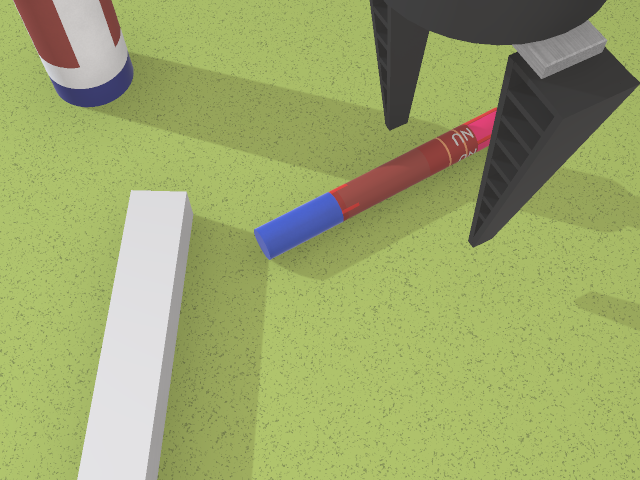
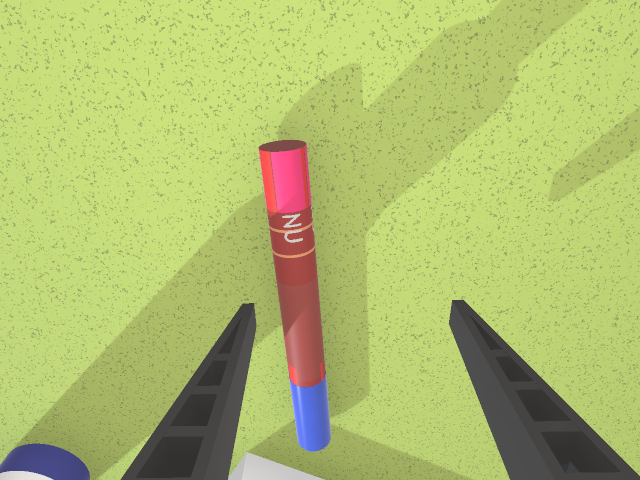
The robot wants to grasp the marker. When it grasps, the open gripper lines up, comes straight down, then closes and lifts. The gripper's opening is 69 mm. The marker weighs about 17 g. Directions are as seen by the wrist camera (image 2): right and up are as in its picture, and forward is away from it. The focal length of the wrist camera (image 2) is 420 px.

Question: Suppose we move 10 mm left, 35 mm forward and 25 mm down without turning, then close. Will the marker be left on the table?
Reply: No.
